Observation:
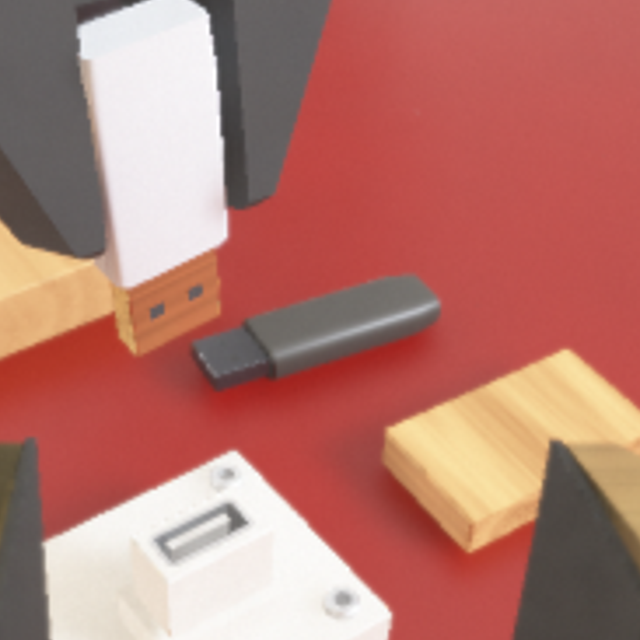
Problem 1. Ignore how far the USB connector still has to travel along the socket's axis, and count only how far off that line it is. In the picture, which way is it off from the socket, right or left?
left

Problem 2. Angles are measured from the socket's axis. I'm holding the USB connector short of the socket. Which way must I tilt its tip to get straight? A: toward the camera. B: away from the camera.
A

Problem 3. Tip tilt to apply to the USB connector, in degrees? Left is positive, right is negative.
+3°

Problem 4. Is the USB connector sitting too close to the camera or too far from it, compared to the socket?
Too far
